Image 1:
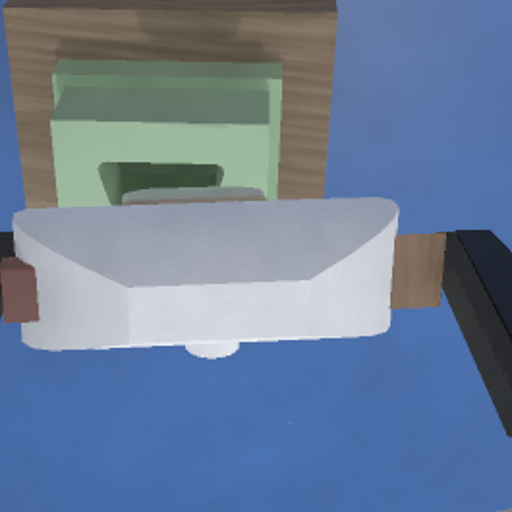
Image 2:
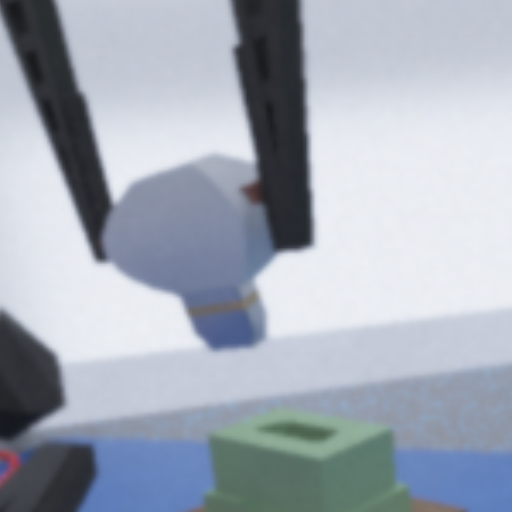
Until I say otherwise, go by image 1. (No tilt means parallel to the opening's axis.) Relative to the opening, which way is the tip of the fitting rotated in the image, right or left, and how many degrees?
Left, 7 degrees
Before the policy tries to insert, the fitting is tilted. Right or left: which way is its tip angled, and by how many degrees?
Left, 7 degrees
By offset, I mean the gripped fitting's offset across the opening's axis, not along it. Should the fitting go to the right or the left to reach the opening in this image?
The left
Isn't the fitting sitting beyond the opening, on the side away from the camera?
No
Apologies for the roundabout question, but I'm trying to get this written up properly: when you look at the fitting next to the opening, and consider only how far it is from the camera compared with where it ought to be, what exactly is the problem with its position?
It's too close to the camera
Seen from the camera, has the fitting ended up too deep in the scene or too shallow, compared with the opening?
Too shallow
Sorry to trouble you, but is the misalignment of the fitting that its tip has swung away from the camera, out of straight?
Yes
